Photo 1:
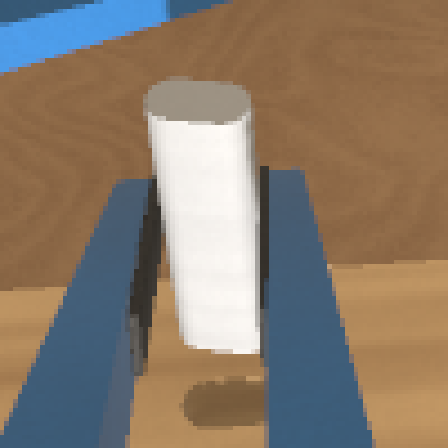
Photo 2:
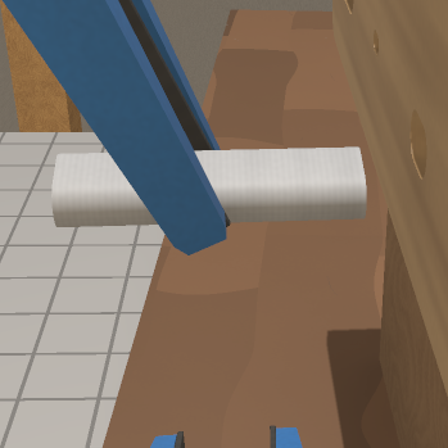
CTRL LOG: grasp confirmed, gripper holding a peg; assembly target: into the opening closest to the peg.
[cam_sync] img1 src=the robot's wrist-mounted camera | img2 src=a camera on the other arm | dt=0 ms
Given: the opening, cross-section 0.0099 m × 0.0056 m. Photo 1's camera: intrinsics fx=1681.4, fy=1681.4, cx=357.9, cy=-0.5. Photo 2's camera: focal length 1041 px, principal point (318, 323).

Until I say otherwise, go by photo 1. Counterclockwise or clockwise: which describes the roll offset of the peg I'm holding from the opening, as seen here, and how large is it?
Clockwise, 12°.

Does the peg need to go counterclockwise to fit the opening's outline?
Yes

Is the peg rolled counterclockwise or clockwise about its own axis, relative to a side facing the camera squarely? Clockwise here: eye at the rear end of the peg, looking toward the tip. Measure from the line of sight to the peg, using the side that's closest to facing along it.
clockwise

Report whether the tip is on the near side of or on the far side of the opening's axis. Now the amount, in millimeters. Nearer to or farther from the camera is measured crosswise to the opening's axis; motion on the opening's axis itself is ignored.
4.3 mm to the far side

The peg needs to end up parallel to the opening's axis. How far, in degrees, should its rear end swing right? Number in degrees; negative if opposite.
0

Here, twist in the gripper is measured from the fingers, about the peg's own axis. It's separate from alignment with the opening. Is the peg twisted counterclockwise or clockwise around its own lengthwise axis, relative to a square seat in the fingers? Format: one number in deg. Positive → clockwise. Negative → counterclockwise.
12
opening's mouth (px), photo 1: (232, 402)
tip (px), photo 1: (226, 330)
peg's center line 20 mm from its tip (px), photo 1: (209, 195)
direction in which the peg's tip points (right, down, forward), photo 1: [0.02, 0.74, 0.67]
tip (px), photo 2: (361, 182)
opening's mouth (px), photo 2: (418, 143)
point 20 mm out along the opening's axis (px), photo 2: (228, 148)
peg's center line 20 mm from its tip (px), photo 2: (173, 187)
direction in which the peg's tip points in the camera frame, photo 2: [1.00, -0.04, 0.08]
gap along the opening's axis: 5.9 mm
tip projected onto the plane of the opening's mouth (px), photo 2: (415, 181)
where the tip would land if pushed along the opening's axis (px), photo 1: (230, 366)
